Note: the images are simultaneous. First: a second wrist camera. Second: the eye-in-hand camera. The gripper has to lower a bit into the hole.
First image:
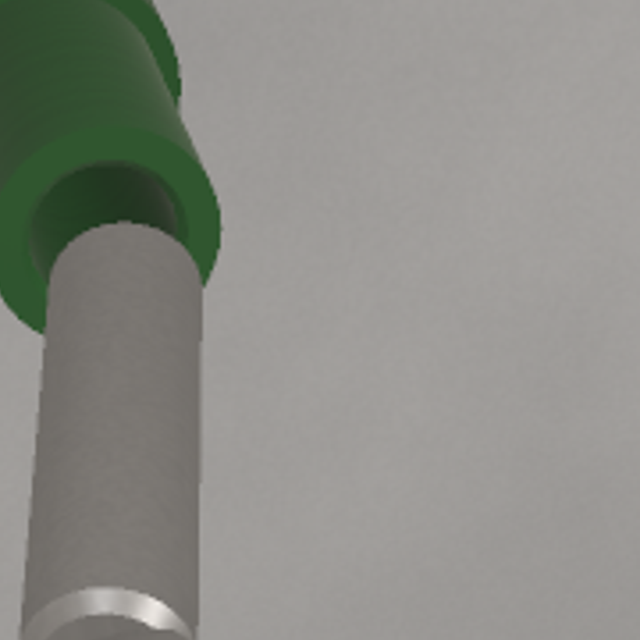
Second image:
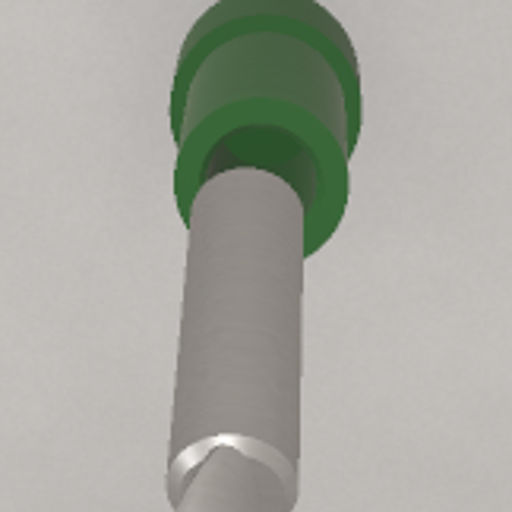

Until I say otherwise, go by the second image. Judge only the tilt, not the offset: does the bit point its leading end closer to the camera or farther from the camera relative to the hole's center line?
closer
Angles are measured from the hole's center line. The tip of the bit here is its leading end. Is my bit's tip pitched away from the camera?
No.
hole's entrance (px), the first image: (104, 240)
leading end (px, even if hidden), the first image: (126, 283)
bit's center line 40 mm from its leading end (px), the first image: (110, 608)
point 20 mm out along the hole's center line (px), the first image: (151, 363)
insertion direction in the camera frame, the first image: [-0.19, -0.66, 0.72]
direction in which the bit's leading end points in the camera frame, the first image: [0.01, -0.73, 0.69]
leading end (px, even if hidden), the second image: (247, 212)
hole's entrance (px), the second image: (261, 185)
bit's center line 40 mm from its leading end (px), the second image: (234, 450)
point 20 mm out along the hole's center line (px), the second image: (257, 250)
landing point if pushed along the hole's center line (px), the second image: (250, 182)
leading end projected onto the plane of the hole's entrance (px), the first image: (103, 225)
